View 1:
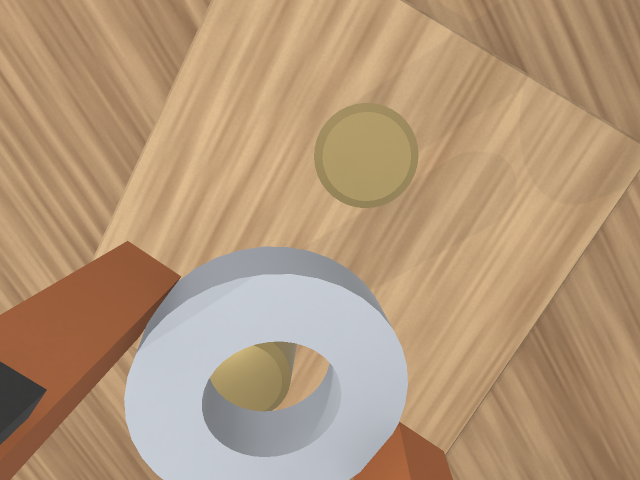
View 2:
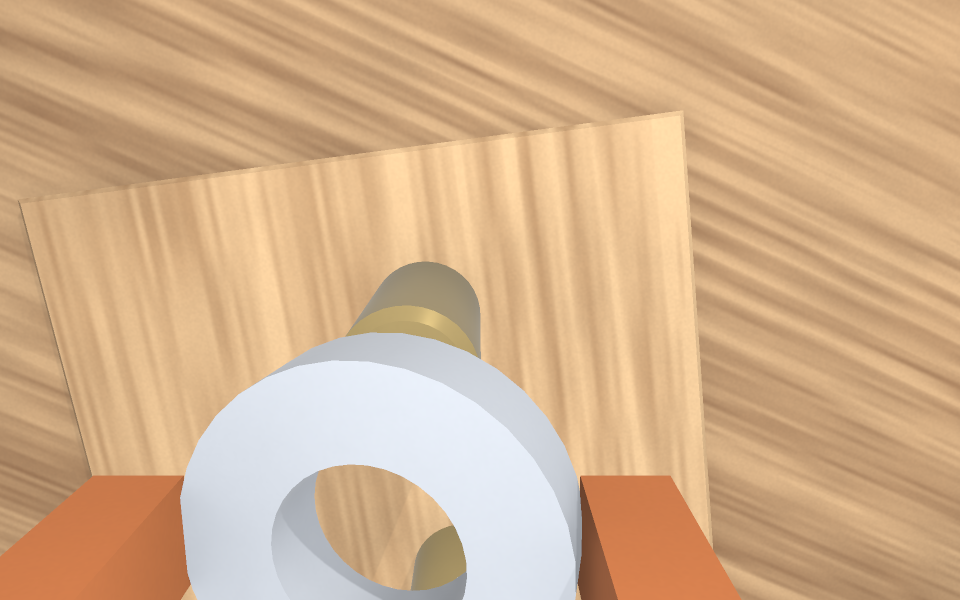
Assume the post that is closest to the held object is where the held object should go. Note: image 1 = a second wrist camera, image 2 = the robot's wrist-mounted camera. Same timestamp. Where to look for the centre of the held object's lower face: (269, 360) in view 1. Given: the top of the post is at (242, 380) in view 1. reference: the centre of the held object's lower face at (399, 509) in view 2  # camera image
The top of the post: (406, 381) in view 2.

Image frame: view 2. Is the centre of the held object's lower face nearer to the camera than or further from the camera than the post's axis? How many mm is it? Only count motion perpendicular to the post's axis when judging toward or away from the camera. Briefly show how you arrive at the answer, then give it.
View 2: leading end at (399, 509), post at (406, 381)
View 1: leading end at (269, 360), post at (242, 380)
Let g be the gap along the axis, d the offset away from view 2's camera, and s the offset to the right in view 2
s ≈ 3.7 mm
In view 2 it looks 18.0 mm out along the axis: 0.34 g + 0.94 d - 0.05 s = 18.0
In view 1 it looks -5.6 mm out along the axis: 0.52 g - 0.73 d - 0.43 s = -5.6
Solving: g = 12.9 mm, d = 14.7 mm
So: 14.7 mm further
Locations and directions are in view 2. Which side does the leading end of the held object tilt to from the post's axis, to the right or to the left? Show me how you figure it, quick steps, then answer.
Leading end at (399, 509)
10 mm back along its center line: (375, 546)
If it were straight, that would be at (391, 546)
The difference has a component of 15.3 px to the left
At about 7.57 px/mm, that's 15.3 / 7.57 = 2.0 mm
Its rear end leans asin(2.0 / 10) = 12° that way, so its leading end points to the right
So: Right
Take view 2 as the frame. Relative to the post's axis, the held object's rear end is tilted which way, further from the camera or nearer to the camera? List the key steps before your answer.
Leading end at (399, 509)
10 mm back along its center line: (375, 546)
If it were straight, that would be at (391, 546)
The difference has a component of 4.0 px further from the camera
At about 6.83 px/mm, that's 4.0 / 6.83 = 0.6 mm
Its rear end leans asin(0.6 / 10) = 3° that way, so its leading end points nearer to the camera
So: Further
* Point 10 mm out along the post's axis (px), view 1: (233, 403)
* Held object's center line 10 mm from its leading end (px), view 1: (272, 390)
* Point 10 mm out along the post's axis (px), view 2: (399, 403)
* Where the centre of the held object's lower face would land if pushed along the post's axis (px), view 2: (407, 469)
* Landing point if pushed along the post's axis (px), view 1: (277, 334)
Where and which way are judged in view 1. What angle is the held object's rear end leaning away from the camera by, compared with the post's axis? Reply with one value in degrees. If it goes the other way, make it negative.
3
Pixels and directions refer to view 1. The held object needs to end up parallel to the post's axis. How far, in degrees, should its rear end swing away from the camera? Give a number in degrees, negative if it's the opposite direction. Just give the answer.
-3
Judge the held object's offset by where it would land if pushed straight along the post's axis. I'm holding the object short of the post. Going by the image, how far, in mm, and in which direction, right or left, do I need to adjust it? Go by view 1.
4.7 mm, left
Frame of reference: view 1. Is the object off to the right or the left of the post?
It's off to the right.
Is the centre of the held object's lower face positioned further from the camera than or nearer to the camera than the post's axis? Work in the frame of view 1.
Nearer
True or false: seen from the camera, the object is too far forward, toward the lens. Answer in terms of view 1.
True
